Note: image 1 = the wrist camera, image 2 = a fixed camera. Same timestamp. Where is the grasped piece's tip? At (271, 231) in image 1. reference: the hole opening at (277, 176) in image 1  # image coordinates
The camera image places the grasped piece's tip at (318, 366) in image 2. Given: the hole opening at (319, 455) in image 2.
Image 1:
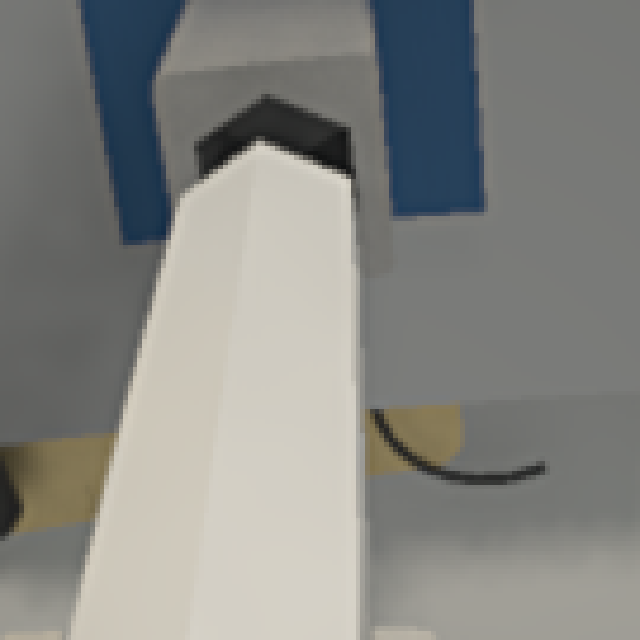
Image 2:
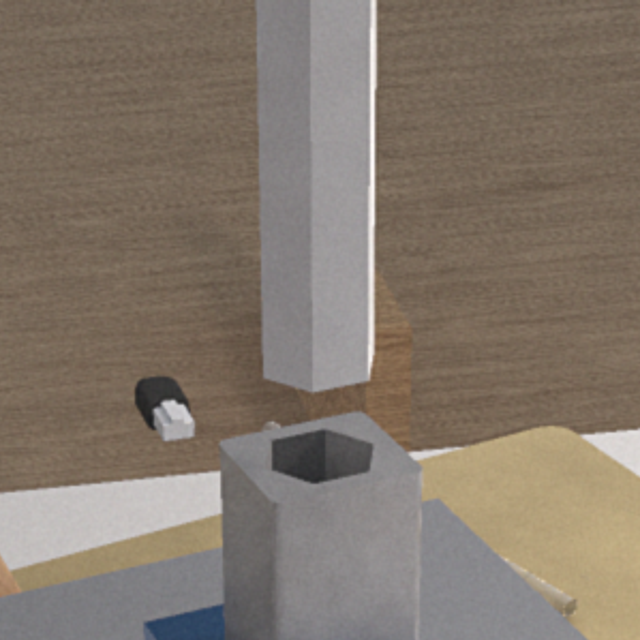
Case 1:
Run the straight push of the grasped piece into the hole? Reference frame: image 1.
Yes. It's lined up and straight, so slide it straight in.
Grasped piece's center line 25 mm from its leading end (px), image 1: (263, 306)
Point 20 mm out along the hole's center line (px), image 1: (272, 224)
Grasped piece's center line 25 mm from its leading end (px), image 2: (317, 260)
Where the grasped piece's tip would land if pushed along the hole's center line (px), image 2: (318, 455)
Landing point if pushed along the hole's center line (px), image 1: (276, 177)
